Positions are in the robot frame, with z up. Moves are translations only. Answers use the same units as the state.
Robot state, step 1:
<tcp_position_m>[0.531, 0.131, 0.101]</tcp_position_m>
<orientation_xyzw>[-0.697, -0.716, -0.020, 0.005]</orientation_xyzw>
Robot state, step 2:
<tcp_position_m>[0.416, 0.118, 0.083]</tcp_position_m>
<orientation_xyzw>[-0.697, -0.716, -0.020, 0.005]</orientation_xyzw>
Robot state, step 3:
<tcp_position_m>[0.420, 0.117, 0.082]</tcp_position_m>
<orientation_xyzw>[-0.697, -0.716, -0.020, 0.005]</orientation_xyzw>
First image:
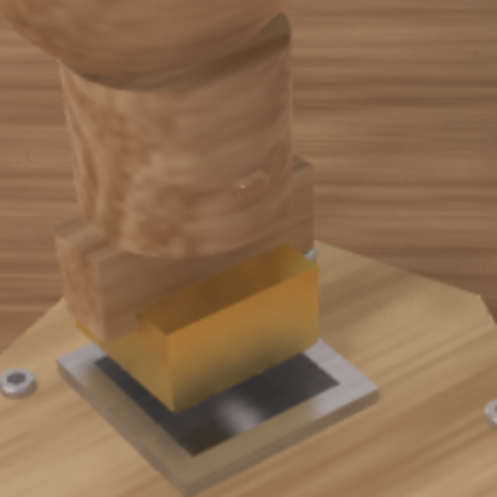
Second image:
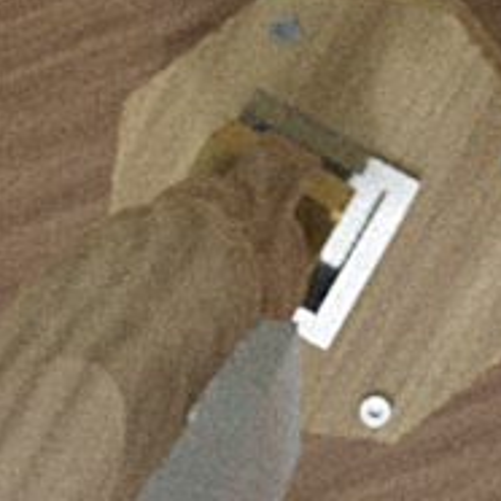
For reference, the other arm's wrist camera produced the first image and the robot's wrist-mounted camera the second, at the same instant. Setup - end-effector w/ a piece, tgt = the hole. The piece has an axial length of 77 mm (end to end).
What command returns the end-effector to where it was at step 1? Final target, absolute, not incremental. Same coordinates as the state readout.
[0.531, 0.131, 0.101]

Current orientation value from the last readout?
[-0.697, -0.716, -0.020, 0.005]
